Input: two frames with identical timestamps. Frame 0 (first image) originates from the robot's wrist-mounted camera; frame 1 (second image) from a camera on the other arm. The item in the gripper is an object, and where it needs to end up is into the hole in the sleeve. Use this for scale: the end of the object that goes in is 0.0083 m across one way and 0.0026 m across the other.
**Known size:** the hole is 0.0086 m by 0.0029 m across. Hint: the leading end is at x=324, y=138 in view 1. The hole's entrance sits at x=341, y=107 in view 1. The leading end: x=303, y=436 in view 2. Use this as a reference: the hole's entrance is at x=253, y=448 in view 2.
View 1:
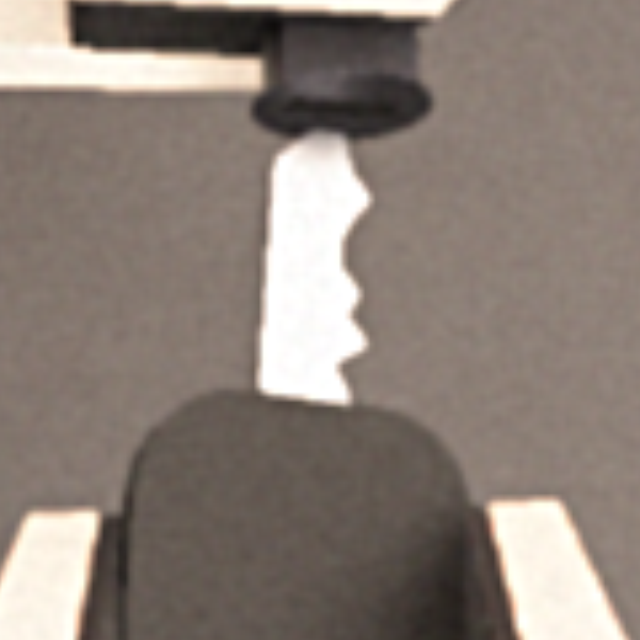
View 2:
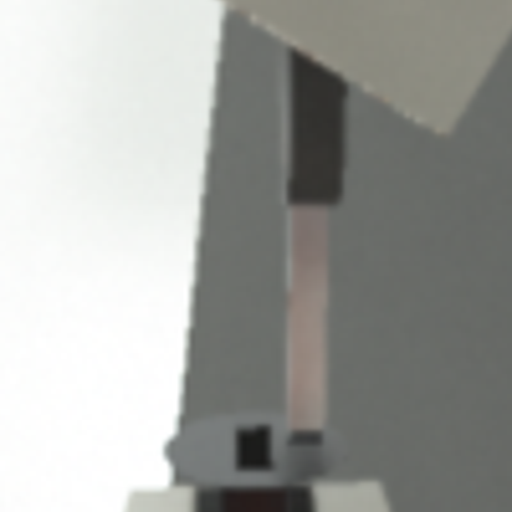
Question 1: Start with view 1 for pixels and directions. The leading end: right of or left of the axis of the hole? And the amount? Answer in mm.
left, 1.5 mm
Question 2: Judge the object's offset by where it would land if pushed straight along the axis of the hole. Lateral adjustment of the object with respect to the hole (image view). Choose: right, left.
Right
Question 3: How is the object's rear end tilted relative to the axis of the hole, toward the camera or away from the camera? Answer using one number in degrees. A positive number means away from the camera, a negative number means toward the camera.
-1
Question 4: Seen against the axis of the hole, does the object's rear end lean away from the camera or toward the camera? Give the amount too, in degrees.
toward, 1°
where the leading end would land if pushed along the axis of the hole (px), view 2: x=304, y=449
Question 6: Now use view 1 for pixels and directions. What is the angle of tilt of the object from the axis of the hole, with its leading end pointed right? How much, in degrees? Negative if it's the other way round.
6
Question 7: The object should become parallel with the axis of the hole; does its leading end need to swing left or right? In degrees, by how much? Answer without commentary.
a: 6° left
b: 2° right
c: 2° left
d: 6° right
a
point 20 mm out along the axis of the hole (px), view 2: x=247, y=194
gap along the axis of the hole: 1.0 mm
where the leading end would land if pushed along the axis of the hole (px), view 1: x=323, y=125
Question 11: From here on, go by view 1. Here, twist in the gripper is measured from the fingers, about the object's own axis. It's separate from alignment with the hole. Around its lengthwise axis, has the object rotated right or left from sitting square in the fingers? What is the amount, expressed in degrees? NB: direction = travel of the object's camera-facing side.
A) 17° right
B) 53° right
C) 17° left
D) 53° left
A
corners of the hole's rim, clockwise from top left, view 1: x=294, y=96, x=400, y=104, x=387, y=118, x=283, y=110
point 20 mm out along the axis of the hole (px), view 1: x=355, y=356
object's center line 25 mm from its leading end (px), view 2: x=309, y=123
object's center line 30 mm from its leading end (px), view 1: x=301, y=507
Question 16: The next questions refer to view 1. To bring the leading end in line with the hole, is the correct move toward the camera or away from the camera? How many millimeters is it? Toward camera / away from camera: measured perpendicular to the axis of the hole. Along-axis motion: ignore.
toward, 3.6 mm
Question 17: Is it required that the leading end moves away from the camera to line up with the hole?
no
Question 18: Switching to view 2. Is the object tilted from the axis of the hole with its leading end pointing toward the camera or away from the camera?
away
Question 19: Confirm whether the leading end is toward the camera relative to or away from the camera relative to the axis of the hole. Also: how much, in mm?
toward, 0.2 mm
